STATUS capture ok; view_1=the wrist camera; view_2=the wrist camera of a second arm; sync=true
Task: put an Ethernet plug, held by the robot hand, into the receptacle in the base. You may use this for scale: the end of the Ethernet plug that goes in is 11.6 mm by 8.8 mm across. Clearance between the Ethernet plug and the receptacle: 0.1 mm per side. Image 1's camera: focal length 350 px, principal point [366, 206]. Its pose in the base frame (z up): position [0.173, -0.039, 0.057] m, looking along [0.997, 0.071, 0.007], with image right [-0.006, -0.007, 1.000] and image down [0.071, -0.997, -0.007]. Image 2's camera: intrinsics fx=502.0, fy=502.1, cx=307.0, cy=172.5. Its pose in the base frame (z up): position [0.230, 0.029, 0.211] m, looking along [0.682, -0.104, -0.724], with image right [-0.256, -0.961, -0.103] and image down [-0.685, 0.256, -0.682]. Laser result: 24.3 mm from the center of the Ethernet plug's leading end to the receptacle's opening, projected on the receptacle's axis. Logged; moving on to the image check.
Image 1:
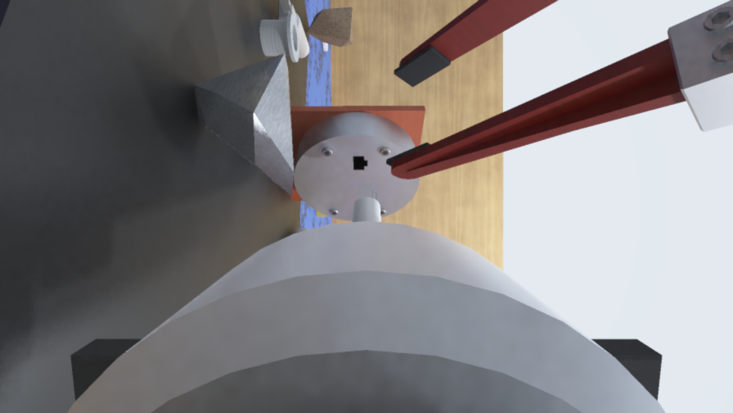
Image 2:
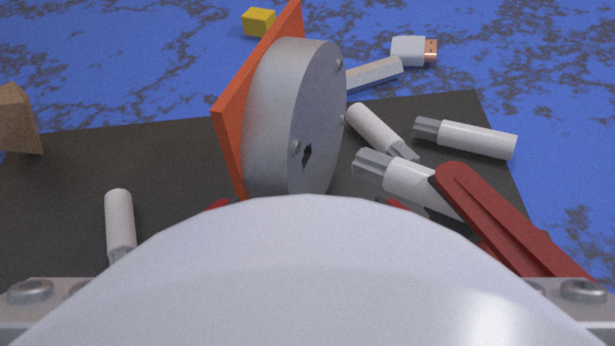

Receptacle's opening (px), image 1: [358, 163]
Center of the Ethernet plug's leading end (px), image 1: [366, 191]
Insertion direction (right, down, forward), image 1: [-0.01, -0.78, 0.63]
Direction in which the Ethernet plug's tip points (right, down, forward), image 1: [0.00, -0.61, 0.80]
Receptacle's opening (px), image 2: [306, 156]
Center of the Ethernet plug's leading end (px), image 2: [358, 160]
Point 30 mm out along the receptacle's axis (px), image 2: [372, 168]
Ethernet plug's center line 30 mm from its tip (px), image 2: [424, 186]
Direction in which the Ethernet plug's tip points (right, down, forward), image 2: [-0.83, -0.35, 0.44]
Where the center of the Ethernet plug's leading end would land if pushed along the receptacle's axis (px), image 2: [304, 150]
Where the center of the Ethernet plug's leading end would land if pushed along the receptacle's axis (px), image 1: [366, 161]
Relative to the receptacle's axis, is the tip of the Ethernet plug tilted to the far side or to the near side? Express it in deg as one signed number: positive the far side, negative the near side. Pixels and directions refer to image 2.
9
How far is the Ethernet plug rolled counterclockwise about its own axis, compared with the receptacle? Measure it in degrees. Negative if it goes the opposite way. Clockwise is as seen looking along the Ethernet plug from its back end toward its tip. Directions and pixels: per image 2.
-2
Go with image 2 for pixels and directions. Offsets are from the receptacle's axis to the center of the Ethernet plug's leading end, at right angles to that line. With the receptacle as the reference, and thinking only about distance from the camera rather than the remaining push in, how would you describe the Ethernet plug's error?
Closer to the camera than the target
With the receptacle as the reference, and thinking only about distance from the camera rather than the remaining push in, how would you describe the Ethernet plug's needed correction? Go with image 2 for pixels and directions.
Further from the camera
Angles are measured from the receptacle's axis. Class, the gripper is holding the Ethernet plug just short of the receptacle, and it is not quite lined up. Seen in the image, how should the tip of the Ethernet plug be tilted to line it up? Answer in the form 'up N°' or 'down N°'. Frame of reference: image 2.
down 10°
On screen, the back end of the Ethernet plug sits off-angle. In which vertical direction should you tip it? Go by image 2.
Up
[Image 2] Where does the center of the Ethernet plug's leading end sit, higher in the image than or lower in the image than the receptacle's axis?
Higher
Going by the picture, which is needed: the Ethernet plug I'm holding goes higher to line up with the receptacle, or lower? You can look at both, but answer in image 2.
lower
